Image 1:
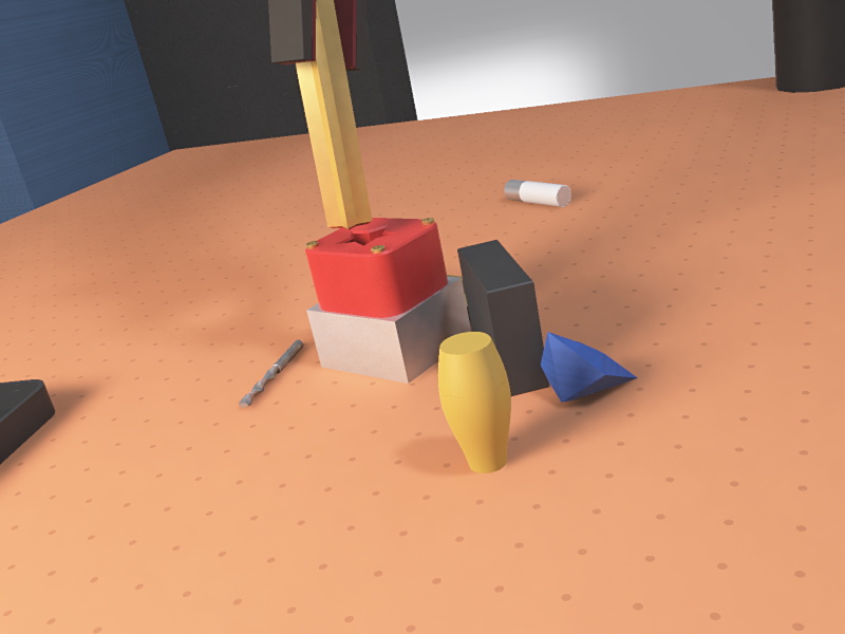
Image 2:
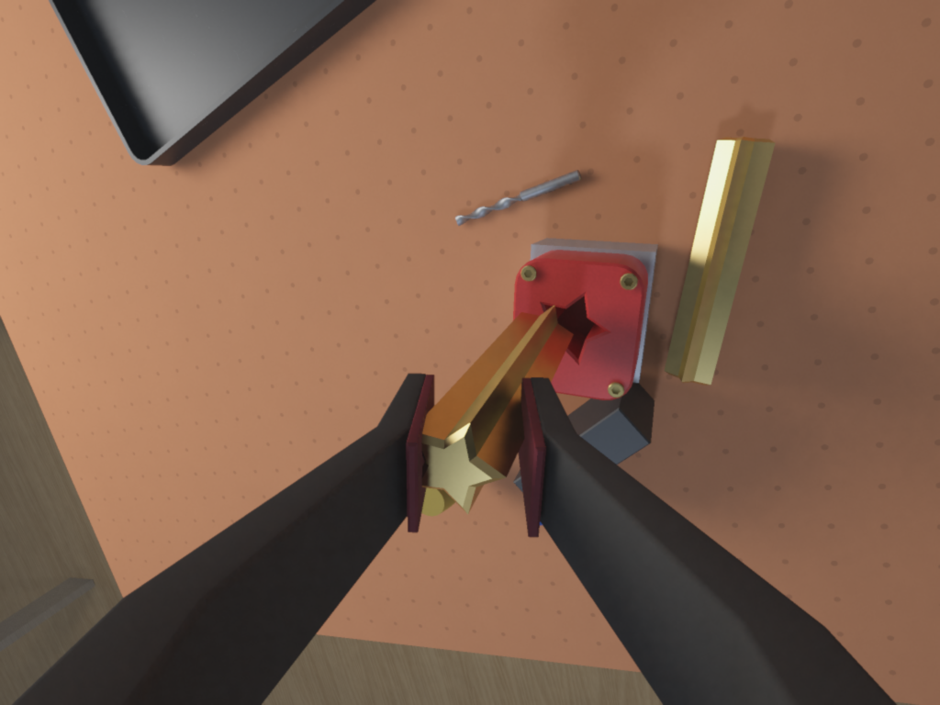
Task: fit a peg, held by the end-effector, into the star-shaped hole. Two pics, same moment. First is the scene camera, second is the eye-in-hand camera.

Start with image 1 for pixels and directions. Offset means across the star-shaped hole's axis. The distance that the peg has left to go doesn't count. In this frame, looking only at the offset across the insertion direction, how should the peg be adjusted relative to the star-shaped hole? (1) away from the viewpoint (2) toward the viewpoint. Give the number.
1
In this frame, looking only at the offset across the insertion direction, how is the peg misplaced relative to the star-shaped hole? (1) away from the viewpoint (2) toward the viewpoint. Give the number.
2
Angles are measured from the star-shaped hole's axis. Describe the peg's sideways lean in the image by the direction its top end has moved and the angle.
Right, 2.5°
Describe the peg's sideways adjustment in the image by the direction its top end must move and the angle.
Left, 2.5°
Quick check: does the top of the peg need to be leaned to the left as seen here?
Yes.
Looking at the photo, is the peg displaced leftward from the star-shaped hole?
Yes
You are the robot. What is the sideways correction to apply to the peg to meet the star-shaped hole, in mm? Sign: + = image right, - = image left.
+5.6 mm
